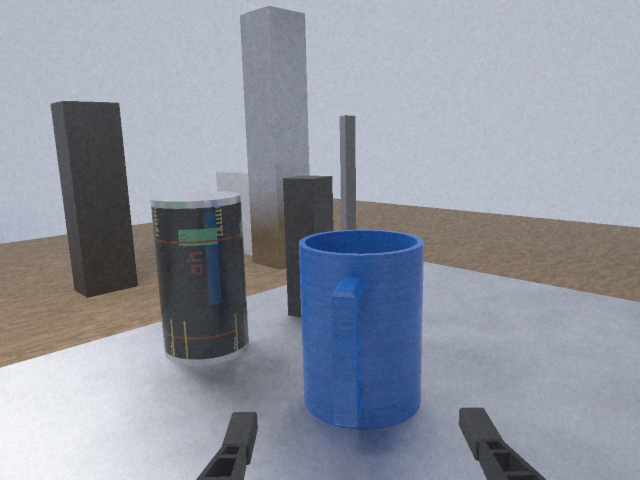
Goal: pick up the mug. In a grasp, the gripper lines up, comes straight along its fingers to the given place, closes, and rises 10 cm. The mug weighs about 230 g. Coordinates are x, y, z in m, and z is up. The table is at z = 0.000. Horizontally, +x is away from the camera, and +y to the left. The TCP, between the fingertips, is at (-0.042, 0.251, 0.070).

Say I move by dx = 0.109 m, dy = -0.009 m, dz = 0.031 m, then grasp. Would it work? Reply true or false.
false

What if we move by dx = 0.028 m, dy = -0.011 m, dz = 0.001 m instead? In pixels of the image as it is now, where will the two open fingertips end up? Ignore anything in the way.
(295, 376) and (467, 373)

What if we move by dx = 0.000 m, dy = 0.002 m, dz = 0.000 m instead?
(252, 420) and (452, 417)

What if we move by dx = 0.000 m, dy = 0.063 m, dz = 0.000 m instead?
(69, 424) and (269, 420)

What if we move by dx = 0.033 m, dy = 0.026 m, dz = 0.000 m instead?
(203, 375) and (371, 372)
